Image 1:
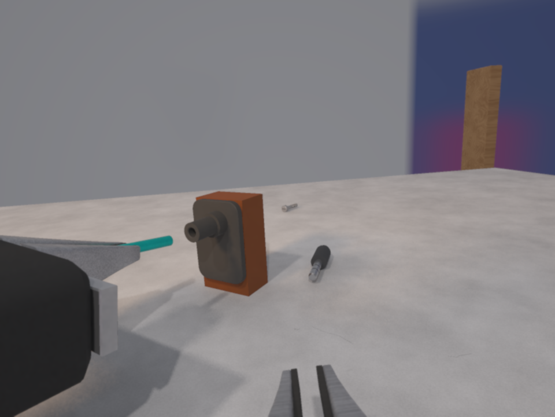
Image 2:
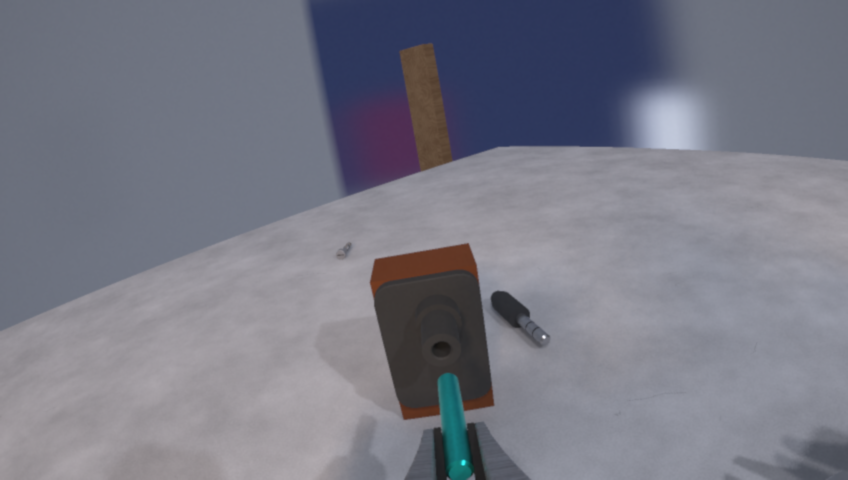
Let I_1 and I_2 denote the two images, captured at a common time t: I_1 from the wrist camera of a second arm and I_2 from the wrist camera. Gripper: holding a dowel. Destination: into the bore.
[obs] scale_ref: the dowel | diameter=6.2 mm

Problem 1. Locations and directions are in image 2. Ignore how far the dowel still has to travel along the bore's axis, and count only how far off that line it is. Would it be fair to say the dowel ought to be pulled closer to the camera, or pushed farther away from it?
pushed

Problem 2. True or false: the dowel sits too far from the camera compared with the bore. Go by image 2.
False

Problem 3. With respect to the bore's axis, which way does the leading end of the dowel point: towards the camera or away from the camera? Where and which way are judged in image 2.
away
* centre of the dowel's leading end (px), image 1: [170, 240]
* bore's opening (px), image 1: [191, 232]
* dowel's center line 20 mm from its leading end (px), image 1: [142, 246]
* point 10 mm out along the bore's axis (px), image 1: [180, 237]
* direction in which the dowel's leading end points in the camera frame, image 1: [0.50, -0.08, 0.86]
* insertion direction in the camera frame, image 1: [0.51, -0.21, 0.84]
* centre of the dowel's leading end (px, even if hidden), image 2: [447, 381]
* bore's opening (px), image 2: [441, 350]
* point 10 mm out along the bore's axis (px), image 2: [443, 367]
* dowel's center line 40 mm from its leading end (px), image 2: [459, 465]
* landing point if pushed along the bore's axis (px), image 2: [443, 348]
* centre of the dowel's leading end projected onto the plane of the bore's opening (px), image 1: [192, 231]

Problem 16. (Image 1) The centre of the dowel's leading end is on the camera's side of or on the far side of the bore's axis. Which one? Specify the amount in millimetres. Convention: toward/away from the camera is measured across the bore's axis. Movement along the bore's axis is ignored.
camera's side, 1.0 mm

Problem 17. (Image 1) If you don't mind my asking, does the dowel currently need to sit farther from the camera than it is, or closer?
farther

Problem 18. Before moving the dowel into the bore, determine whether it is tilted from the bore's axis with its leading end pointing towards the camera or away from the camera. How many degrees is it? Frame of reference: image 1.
away, 3°
